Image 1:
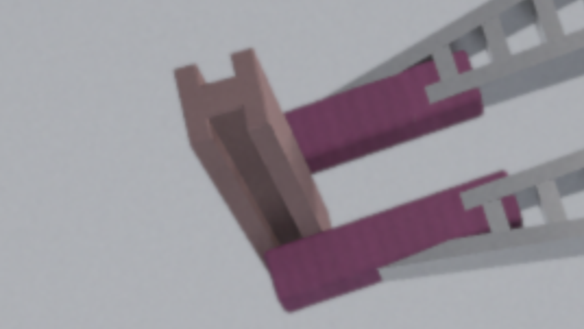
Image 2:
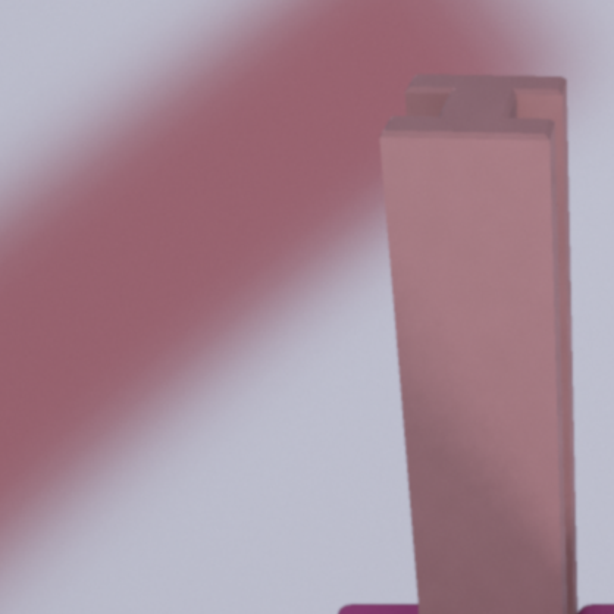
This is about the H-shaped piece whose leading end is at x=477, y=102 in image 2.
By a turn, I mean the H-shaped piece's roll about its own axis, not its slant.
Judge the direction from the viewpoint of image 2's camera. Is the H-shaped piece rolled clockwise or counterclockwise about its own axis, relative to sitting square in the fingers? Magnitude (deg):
Clockwise, 4 deg

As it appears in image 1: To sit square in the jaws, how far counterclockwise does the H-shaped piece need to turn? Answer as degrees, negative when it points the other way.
4

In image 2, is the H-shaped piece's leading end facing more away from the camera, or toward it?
Toward

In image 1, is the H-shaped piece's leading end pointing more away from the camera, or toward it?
Toward

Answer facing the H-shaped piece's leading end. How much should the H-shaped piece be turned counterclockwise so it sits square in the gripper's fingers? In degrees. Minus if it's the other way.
4

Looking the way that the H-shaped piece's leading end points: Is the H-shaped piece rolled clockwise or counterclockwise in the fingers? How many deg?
Counterclockwise, 4 deg
